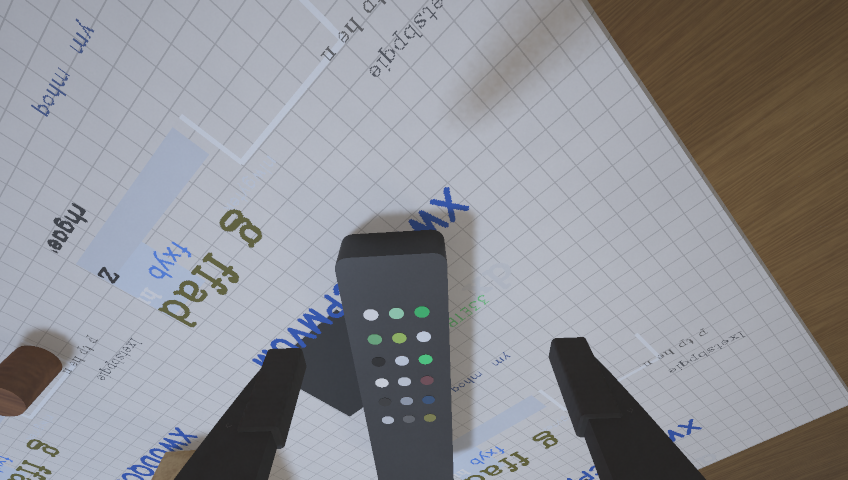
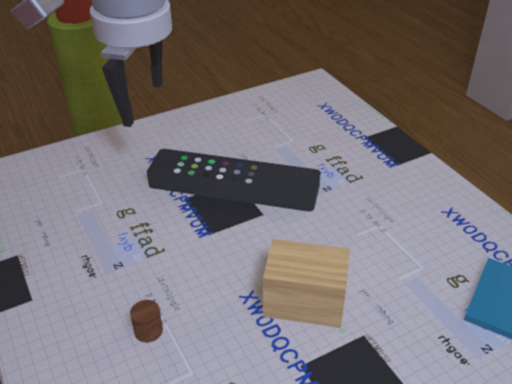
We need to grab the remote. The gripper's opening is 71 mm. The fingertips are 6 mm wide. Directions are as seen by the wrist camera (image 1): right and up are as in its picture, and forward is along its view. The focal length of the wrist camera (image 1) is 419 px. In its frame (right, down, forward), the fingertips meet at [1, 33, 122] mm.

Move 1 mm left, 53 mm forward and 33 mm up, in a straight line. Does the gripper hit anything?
No.

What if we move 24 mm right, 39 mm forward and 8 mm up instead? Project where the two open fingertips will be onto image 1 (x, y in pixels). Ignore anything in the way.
[397, 308] and [582, 301]

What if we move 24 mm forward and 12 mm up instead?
[324, 304] and [529, 297]

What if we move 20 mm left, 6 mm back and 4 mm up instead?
[227, 350] and [485, 341]

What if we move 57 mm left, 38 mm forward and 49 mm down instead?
[183, 459] and [370, 452]
